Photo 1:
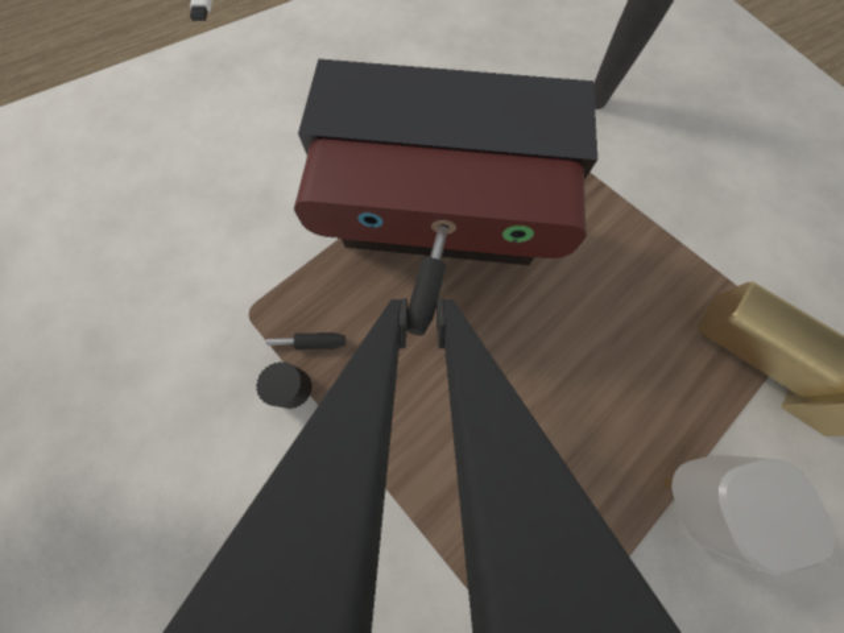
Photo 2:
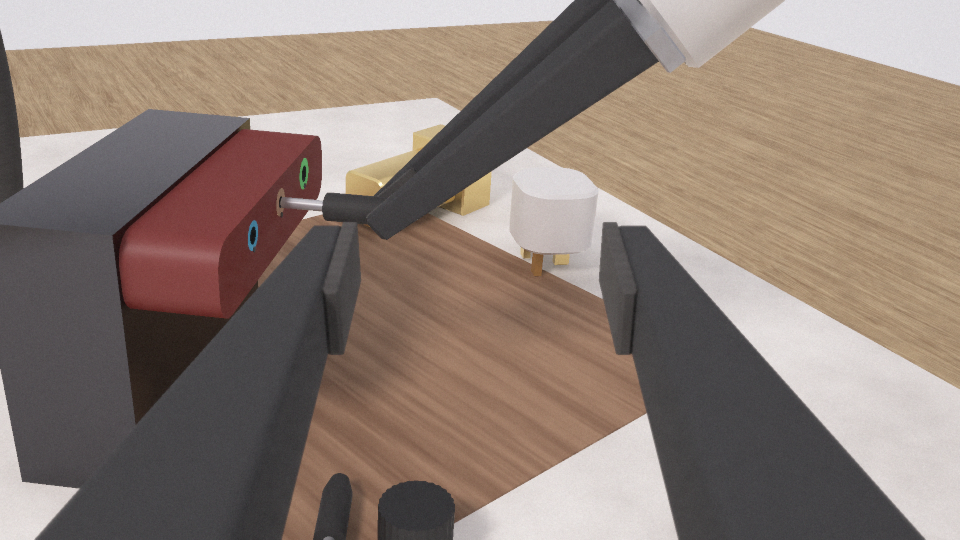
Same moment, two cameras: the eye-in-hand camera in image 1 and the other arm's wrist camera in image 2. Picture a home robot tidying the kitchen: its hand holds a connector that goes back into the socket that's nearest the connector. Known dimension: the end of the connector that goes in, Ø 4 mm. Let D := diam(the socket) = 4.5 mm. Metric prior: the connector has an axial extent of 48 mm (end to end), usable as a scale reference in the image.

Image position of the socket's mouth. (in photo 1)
(443, 227)

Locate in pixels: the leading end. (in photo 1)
(443, 227)

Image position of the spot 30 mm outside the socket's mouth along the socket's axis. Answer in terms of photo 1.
(437, 293)

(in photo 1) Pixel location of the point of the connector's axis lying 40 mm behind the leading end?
(420, 313)

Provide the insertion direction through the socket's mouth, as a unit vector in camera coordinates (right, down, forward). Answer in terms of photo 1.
[0.11, -0.95, 0.31]

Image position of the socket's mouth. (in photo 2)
(280, 202)

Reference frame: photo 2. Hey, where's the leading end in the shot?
(281, 202)

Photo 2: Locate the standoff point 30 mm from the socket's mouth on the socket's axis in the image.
(361, 209)

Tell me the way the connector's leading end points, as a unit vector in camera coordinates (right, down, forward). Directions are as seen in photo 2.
[-0.97, -0.10, 0.22]

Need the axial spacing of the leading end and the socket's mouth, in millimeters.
0 mm

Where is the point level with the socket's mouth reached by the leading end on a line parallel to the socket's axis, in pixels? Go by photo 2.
(280, 202)

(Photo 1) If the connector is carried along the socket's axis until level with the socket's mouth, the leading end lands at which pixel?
(443, 227)

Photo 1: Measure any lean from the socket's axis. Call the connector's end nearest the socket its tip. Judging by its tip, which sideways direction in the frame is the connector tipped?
Right

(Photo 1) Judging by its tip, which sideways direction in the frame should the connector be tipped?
Left

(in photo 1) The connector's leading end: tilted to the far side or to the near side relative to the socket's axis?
Far side

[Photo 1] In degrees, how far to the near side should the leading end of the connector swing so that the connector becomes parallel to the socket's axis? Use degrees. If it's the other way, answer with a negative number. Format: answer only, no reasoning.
4
